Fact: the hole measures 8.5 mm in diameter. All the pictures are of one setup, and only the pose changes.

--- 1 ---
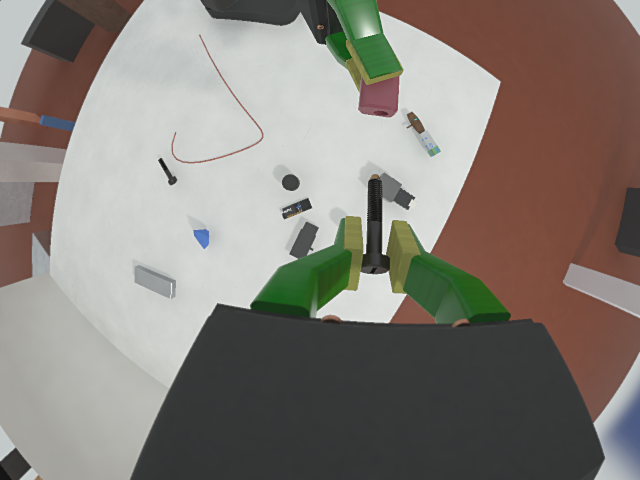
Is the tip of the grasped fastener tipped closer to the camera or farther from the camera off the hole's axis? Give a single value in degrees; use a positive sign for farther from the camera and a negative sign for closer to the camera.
33

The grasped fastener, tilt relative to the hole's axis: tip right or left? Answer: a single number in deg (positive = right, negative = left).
-5

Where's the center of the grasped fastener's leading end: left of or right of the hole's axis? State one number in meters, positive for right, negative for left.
0.0004

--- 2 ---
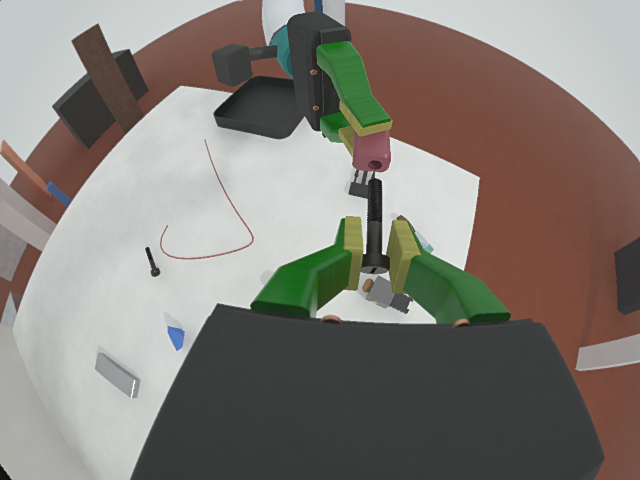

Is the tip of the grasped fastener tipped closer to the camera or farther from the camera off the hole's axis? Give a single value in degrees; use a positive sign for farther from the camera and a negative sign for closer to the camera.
0

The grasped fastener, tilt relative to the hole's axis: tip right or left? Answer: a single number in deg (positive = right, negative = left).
0

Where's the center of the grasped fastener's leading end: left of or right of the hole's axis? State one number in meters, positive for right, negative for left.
0.0000

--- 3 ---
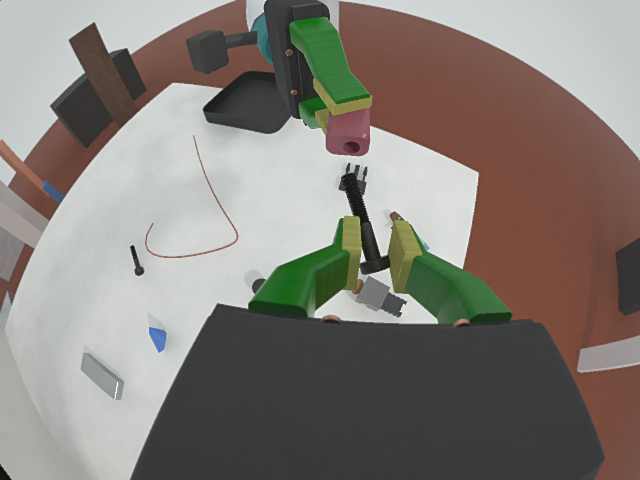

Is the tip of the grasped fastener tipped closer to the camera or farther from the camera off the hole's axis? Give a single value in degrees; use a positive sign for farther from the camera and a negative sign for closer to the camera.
-19

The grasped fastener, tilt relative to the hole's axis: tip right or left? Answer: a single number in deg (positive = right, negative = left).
-20

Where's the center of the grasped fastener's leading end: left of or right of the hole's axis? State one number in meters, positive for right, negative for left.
-0.0010

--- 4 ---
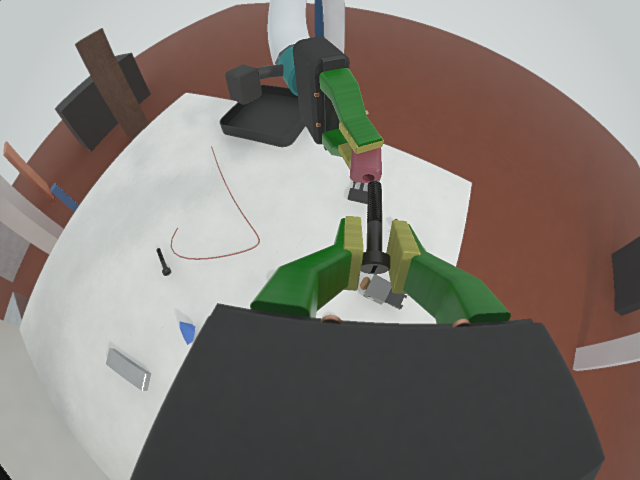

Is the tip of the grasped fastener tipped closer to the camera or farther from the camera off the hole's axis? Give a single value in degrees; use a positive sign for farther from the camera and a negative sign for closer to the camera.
4

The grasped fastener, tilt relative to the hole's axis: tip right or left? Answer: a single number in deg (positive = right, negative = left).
0

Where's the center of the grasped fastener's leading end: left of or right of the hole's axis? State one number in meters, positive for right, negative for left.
0.0037

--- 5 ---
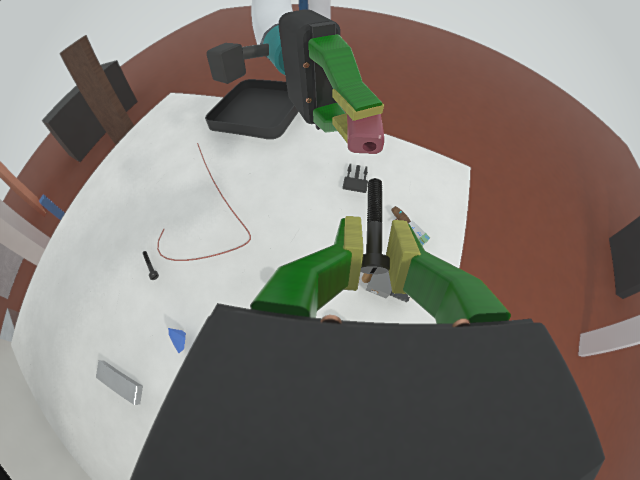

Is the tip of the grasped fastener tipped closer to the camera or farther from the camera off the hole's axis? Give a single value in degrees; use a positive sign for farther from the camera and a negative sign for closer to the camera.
0

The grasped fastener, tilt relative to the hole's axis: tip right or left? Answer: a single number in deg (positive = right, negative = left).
3

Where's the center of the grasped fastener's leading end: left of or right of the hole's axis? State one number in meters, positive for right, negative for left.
0.0015

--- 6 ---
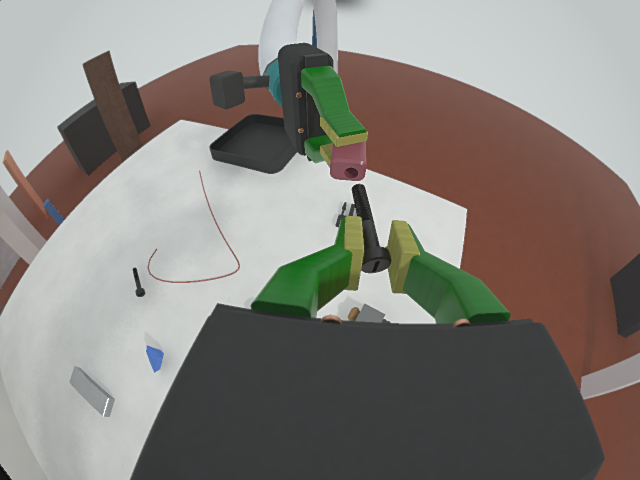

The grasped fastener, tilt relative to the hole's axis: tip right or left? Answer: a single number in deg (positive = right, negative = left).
-11

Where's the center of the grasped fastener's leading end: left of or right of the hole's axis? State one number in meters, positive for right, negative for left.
0.0043

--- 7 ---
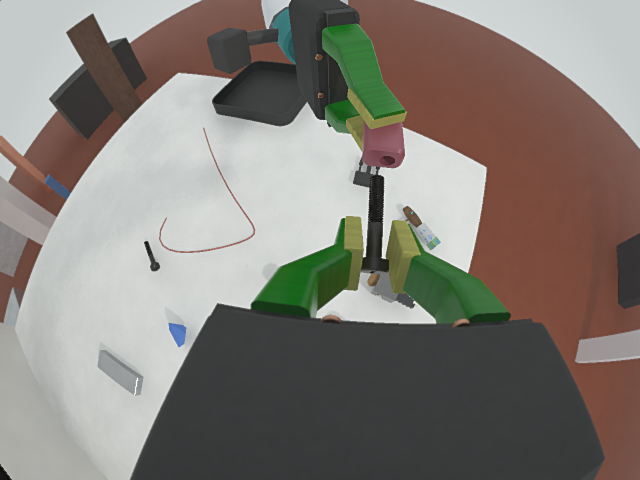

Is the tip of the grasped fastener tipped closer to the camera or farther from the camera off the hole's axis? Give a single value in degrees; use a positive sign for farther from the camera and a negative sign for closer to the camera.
-5

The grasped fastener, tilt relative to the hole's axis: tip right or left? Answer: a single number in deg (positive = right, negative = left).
1

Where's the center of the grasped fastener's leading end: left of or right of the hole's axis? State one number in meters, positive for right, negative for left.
-0.0054

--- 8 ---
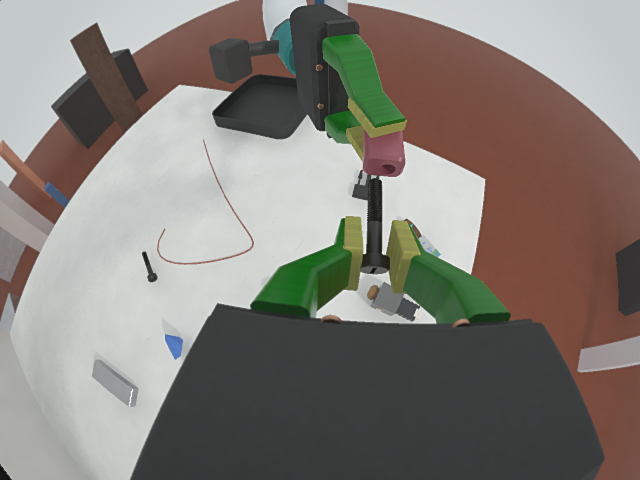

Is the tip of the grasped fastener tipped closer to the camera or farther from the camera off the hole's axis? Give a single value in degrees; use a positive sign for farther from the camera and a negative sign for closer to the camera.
0

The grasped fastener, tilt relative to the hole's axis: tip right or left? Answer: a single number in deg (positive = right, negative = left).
0

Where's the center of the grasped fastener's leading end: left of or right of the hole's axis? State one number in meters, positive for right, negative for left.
-0.0069
